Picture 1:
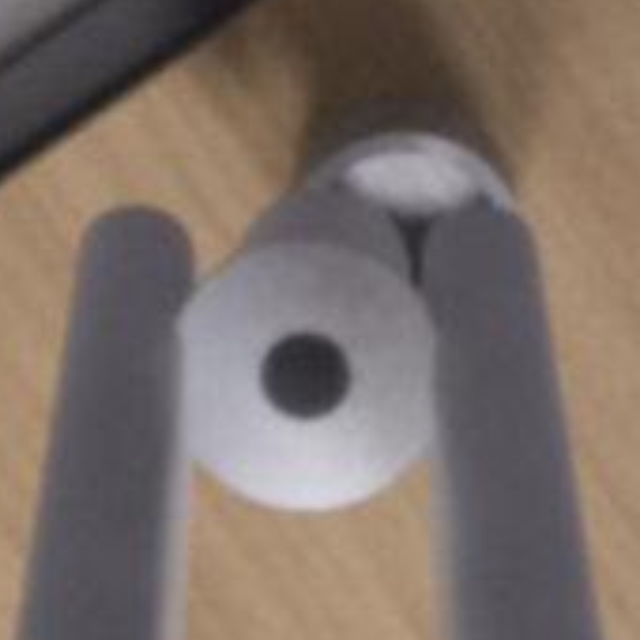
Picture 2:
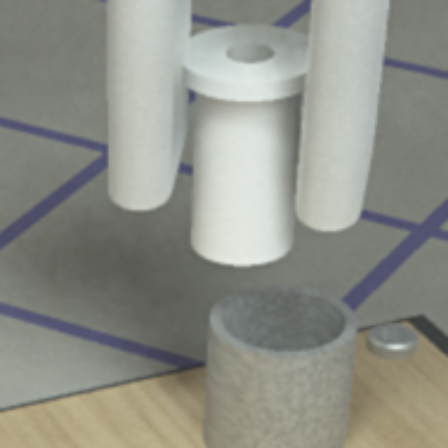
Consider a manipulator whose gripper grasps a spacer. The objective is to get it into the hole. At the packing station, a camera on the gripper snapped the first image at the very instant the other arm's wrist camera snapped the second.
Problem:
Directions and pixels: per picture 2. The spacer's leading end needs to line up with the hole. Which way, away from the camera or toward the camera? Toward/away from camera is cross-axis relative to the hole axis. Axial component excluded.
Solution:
toward
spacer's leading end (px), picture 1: [321, 274]
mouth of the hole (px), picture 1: [404, 254]
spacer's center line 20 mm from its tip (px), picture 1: [307, 363]
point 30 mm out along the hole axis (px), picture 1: [412, 383]
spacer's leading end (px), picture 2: [242, 241]
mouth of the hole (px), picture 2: [283, 320]
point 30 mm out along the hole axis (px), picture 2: [304, 75]
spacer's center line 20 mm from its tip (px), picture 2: [249, 75]
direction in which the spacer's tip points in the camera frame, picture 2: [0.05, 0.77, 0.63]
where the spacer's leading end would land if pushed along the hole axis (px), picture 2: [237, 311]
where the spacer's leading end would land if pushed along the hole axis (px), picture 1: [323, 240]
